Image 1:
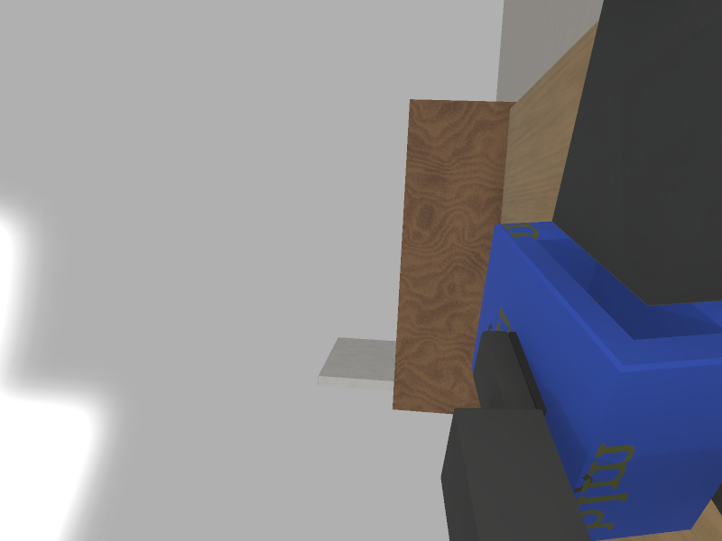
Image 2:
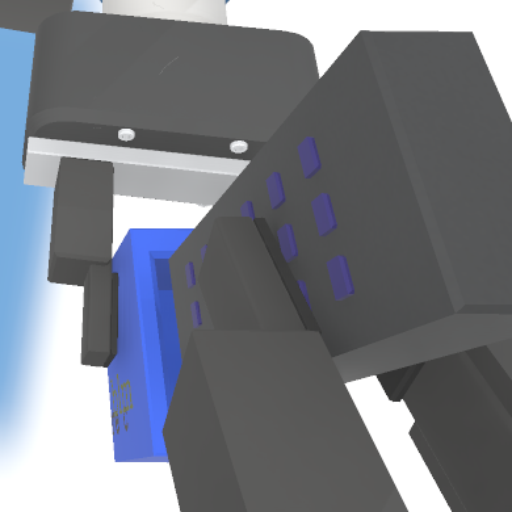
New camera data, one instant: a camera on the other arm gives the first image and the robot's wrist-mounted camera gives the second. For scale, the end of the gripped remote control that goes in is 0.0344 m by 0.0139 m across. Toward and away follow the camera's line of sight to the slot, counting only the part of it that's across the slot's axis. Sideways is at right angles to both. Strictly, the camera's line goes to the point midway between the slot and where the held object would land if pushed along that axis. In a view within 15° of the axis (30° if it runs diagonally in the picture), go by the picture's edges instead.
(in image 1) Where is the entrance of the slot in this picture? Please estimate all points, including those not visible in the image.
(618, 272)

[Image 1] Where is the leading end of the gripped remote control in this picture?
(623, 257)

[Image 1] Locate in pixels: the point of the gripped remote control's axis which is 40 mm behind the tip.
(698, 35)

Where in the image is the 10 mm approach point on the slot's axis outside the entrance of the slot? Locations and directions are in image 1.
(633, 228)

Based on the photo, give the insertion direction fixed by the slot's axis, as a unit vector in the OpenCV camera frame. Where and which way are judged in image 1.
[0.00, 0.86, 0.51]

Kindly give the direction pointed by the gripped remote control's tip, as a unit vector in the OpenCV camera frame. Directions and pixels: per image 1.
[0.00, 0.86, 0.51]

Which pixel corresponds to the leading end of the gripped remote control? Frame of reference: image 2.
(206, 330)

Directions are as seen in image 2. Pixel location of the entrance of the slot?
(201, 333)

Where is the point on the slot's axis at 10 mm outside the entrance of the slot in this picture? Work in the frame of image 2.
(214, 325)

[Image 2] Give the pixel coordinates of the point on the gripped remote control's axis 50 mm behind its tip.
(293, 271)

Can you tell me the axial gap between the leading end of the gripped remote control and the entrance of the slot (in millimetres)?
3.5 mm

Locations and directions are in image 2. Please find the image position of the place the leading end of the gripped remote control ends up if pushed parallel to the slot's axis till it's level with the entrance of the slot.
(201, 333)

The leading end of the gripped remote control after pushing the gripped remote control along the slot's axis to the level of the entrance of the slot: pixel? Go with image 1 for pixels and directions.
(618, 272)

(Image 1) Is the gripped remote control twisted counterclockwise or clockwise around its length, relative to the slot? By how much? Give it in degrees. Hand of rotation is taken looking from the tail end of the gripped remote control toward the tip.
0 degrees

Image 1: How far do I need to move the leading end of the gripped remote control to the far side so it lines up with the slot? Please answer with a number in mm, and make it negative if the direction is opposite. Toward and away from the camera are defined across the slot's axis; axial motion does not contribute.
0.0

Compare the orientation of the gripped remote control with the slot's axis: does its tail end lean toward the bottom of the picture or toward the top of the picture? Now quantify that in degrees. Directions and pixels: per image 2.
0 degrees
